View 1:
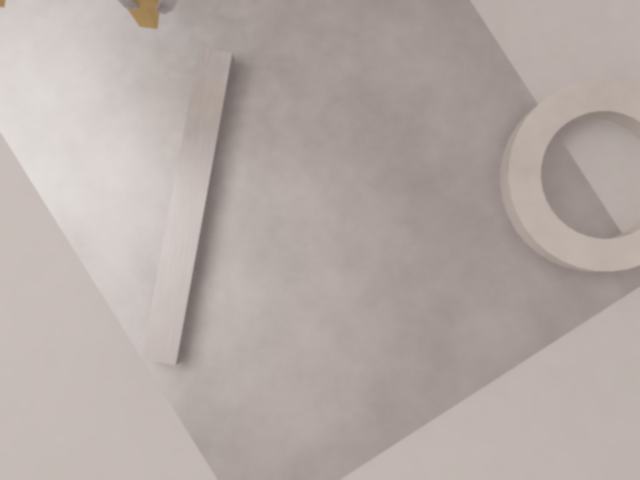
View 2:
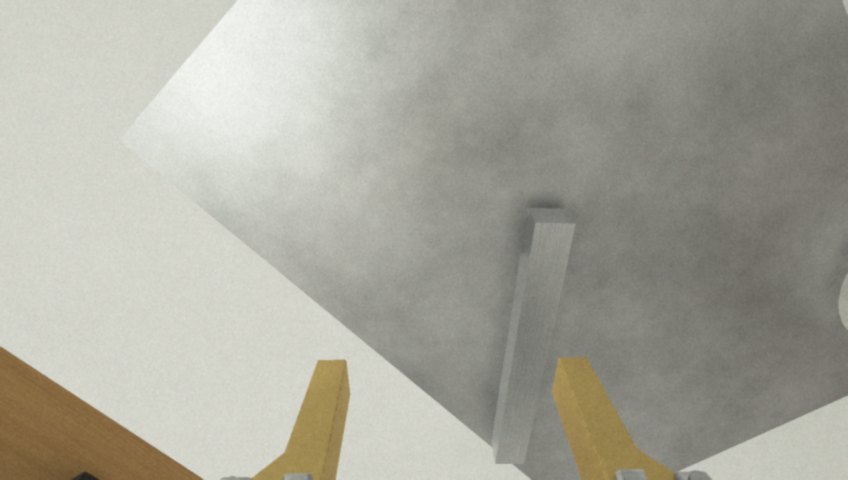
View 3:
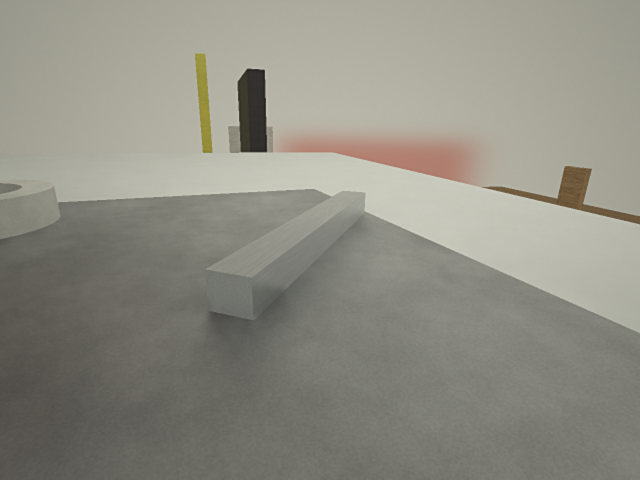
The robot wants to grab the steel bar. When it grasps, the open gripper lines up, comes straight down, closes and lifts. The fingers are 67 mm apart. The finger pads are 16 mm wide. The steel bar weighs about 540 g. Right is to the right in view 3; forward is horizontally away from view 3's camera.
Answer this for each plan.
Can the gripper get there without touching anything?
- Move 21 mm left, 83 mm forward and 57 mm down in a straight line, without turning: Yes
